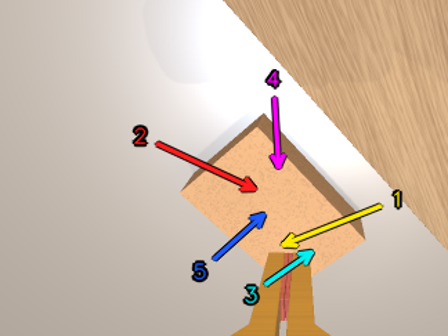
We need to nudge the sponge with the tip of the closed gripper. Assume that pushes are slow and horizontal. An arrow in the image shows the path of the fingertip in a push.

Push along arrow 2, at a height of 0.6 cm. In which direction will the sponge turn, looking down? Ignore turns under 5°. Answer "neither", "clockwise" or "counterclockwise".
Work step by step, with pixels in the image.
The push goes from (157, 143) to (254, 188).
In the image, it goes mostly right.
The center of mass is at (277, 205). Projected to the push's height, it's at (278, 199).
The push's line passes through the center of mass.
Pushing right, through the center of mass, slides it with almost no turn.
Answer: neither
